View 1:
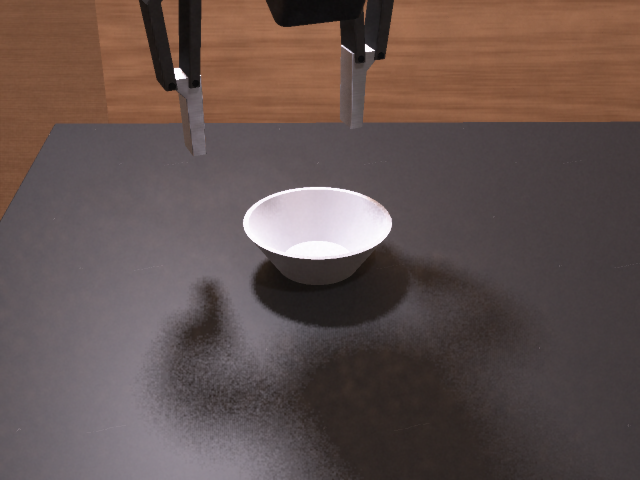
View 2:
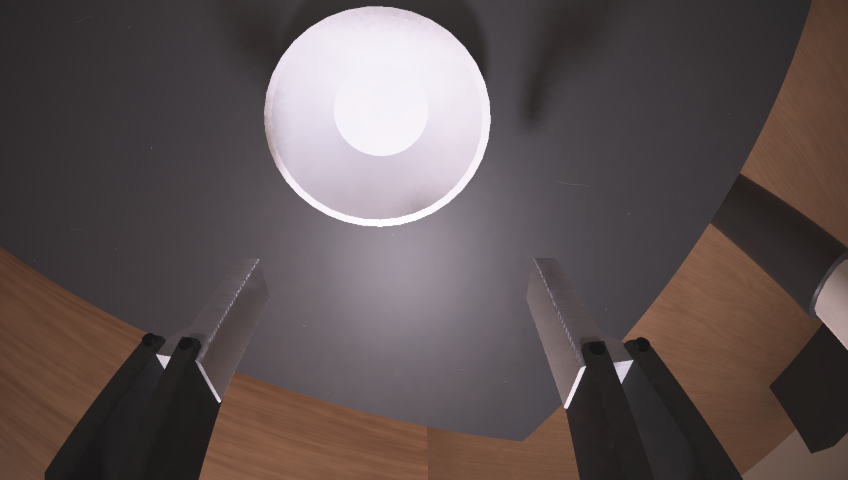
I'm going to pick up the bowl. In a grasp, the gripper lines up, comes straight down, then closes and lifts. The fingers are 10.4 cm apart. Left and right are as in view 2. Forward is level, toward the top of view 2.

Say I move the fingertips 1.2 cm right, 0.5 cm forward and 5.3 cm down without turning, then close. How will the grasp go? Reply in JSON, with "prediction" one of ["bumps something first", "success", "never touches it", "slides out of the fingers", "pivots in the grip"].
{"prediction": "bumps something first"}

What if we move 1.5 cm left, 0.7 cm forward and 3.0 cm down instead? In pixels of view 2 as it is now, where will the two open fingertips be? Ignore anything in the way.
[255, 229] and [482, 227]

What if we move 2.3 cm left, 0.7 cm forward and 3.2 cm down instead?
[241, 227] and [463, 225]

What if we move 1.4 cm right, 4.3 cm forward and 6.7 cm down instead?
[323, 129] and [532, 129]
